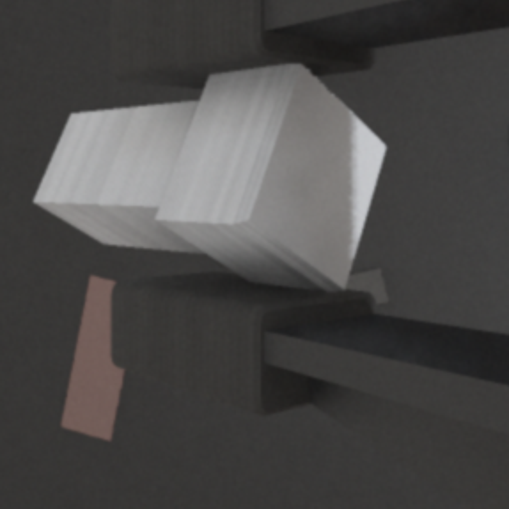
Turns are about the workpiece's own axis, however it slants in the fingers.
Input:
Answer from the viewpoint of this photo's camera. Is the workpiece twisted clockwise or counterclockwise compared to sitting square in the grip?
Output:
Clockwise

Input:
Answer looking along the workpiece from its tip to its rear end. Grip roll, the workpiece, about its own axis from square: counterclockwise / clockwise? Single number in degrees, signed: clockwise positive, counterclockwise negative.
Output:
-27.4

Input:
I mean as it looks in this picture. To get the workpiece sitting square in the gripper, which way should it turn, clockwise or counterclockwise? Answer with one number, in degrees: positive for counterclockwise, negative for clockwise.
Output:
27.4
